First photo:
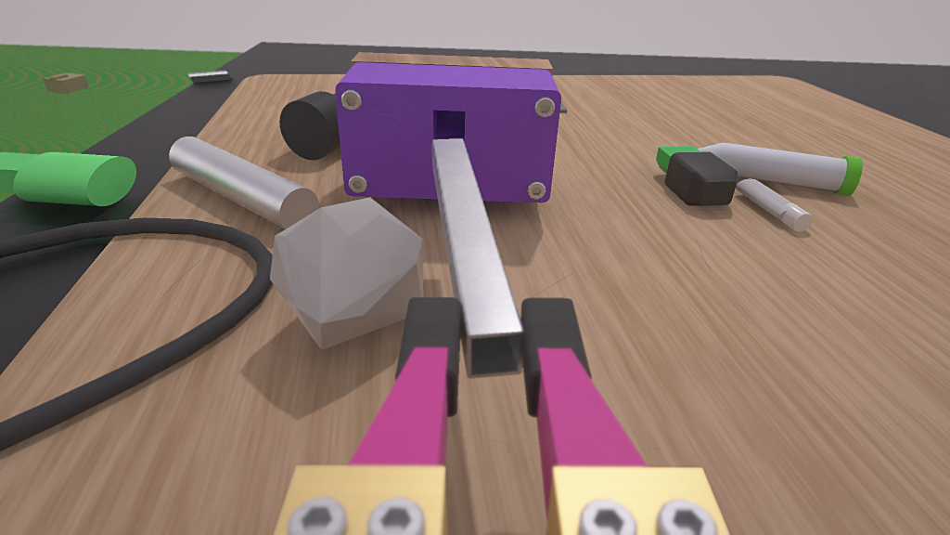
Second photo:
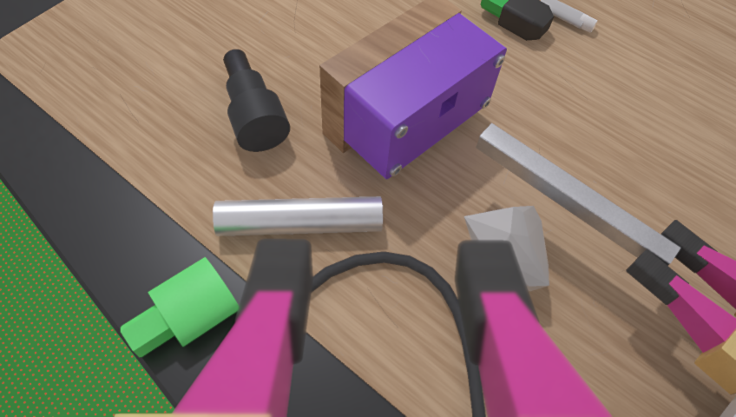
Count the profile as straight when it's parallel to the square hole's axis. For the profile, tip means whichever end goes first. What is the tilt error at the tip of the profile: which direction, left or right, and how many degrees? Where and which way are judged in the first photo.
Left, 7.6°

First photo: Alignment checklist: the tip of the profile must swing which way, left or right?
right

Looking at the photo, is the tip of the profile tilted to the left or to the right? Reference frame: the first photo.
To the left.

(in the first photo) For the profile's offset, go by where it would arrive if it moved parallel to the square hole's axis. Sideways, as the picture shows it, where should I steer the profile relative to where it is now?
Further left

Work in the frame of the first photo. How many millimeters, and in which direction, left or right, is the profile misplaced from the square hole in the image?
1 mm, right

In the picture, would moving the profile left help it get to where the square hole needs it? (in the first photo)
Yes

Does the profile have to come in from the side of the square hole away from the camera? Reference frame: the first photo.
Yes

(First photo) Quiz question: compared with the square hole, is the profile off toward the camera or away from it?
Away from it
